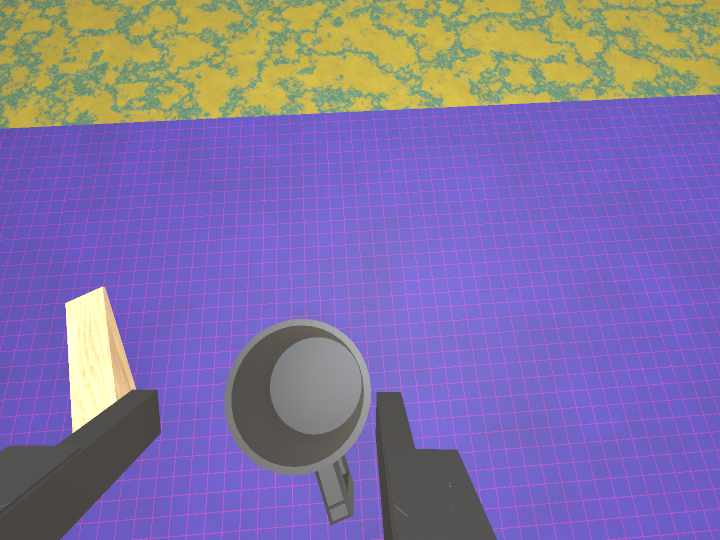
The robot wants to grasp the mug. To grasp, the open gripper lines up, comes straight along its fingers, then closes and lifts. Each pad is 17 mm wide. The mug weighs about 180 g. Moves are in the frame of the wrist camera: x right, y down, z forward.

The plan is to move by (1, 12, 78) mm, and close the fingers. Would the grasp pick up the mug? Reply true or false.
true
